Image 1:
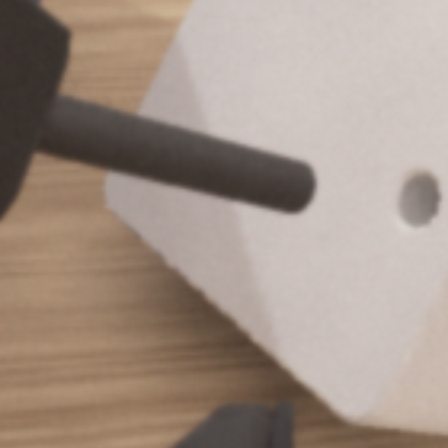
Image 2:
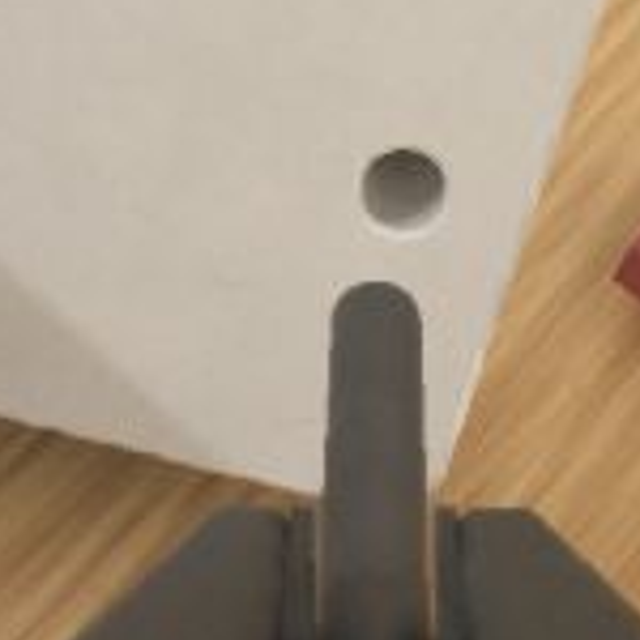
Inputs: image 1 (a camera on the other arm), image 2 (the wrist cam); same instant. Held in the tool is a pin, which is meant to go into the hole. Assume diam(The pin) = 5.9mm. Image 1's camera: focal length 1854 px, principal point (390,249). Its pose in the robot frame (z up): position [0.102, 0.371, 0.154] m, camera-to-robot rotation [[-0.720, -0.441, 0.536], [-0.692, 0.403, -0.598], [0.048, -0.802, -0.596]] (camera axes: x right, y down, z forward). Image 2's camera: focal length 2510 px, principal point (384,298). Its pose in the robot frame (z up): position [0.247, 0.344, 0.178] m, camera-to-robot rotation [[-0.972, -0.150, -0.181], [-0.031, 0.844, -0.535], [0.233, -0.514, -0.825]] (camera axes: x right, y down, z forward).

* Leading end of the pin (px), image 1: (295,187)
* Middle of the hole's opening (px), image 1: (415,200)
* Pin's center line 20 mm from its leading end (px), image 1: (159,152)
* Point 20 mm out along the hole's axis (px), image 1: (297,167)
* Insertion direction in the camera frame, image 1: [0.63, 0.15, 0.77]
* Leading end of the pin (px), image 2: (376,322)
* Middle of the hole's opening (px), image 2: (403,193)
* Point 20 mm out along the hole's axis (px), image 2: (405,308)
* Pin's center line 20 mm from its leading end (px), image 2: (375,464)
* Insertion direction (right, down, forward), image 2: [0.00, -0.41, 0.91]
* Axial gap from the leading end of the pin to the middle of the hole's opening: 17.5 mm
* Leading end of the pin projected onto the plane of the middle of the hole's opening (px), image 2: (376,220)
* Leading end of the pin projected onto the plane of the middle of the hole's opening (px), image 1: (398,214)
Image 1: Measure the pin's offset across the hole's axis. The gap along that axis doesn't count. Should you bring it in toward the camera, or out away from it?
In toward the camera
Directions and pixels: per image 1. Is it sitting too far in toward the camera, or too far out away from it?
Too far out away from it
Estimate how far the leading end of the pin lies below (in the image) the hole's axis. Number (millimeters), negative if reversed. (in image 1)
2.1
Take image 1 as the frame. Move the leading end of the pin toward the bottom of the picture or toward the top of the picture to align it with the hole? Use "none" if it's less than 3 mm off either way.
none
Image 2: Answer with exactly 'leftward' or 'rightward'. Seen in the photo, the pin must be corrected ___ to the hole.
rightward
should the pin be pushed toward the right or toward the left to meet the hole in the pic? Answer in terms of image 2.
toward the right
